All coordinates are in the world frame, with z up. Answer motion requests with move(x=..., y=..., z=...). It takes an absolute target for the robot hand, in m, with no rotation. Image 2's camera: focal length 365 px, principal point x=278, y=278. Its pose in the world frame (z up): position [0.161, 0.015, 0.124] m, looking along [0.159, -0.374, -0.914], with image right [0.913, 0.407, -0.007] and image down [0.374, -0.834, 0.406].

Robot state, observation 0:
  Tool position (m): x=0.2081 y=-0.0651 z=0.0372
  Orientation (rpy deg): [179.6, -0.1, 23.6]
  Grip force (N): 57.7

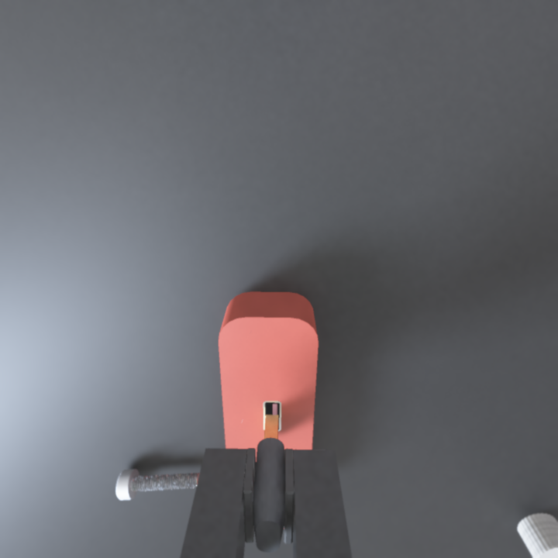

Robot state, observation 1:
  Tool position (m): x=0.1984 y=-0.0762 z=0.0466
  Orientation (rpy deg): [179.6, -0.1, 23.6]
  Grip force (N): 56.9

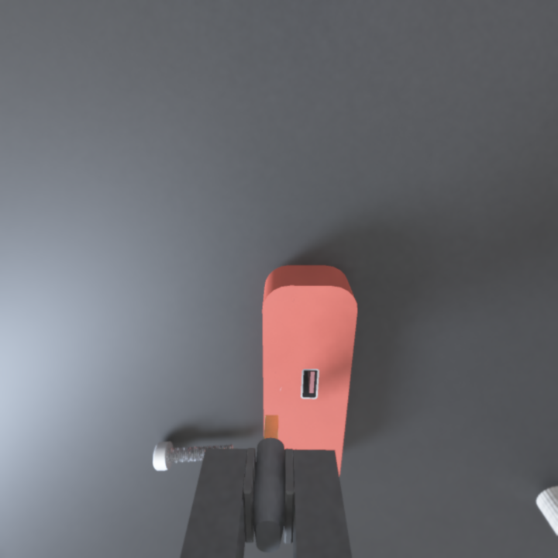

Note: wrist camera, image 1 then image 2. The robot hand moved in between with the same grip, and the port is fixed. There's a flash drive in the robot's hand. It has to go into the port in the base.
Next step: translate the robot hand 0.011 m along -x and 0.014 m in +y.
move(x=0.1874, y=-0.0622, z=0.0466)

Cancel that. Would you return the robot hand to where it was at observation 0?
move(x=0.2081, y=-0.0651, z=0.0372)
